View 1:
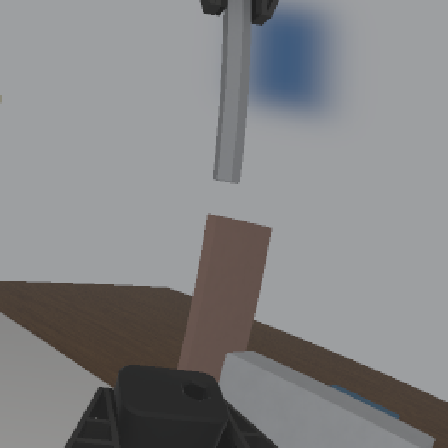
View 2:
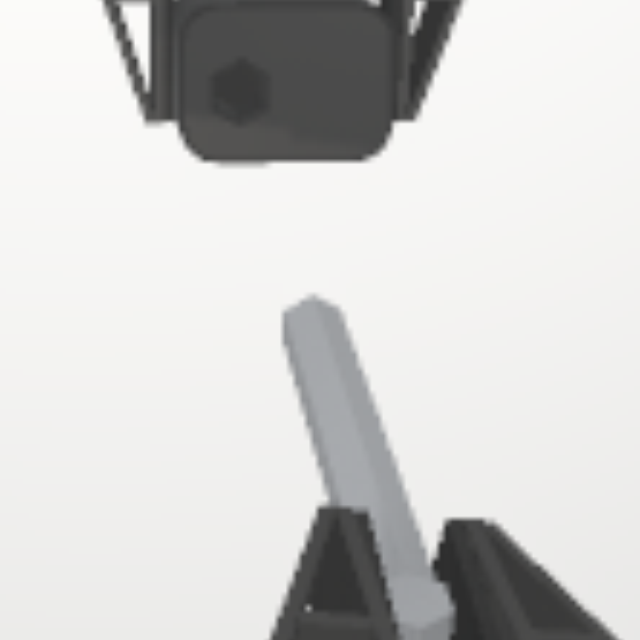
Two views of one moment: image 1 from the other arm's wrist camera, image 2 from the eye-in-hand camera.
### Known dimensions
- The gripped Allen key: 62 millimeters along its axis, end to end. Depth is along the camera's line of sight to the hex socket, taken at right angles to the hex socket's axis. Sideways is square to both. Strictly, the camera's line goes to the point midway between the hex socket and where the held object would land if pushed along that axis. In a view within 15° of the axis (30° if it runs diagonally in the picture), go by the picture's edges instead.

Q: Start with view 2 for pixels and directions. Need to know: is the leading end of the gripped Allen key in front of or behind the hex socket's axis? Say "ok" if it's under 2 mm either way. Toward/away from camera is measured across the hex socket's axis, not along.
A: behind

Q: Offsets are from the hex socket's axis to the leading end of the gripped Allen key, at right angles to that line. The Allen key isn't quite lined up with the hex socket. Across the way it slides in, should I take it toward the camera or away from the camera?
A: toward

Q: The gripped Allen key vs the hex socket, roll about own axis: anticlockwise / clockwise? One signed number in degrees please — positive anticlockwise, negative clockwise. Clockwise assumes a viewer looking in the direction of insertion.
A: 1

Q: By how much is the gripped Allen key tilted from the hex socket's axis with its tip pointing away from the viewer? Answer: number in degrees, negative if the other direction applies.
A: -9
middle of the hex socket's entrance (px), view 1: [196, 389]
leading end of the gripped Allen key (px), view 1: [226, 181]
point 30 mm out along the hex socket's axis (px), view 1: [224, 302]
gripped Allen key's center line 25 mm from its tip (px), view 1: [234, 93]
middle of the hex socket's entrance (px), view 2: [240, 93]
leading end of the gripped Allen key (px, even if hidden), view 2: [310, 322]
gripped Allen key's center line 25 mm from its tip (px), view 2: [347, 436]
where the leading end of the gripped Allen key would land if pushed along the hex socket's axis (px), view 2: [256, 186]
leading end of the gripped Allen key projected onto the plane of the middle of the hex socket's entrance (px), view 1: [179, 361]

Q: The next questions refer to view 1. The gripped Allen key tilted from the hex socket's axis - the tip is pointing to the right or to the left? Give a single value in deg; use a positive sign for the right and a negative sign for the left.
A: 5

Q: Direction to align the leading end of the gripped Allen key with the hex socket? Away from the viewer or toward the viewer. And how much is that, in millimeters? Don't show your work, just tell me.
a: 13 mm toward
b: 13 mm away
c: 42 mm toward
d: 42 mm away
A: a

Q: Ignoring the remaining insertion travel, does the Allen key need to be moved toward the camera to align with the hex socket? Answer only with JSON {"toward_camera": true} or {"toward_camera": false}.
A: {"toward_camera": true}
